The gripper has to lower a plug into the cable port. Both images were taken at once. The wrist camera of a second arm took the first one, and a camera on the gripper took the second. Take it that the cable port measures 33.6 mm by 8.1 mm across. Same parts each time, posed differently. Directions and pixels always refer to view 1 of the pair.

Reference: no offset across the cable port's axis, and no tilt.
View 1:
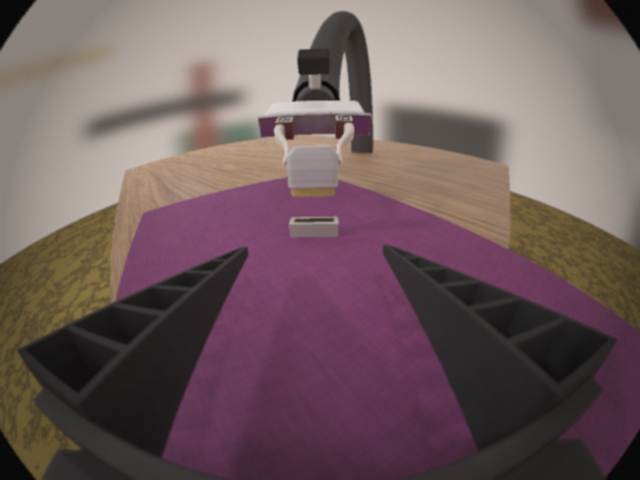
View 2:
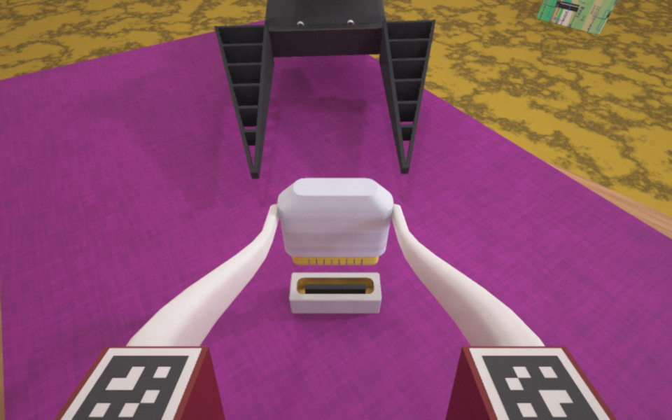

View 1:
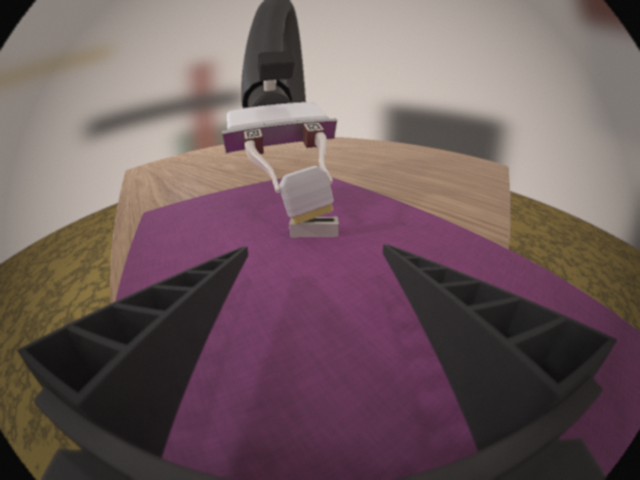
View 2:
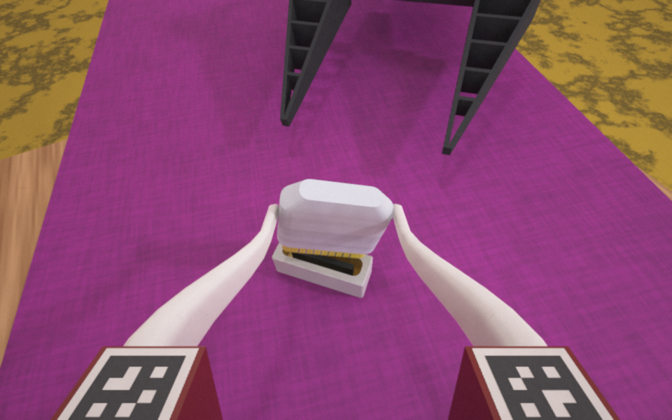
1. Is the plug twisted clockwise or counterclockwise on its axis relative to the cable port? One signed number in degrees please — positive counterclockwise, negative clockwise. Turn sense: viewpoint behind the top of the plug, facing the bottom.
19
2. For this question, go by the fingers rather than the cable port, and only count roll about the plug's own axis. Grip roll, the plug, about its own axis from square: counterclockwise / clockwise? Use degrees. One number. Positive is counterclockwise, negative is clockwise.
-1
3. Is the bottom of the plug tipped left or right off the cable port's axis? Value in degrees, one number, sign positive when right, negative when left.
13
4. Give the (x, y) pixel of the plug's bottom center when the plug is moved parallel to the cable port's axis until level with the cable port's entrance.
x=313, y=221
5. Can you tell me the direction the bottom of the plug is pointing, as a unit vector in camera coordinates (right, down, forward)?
[0.24, 0.85, 0.48]
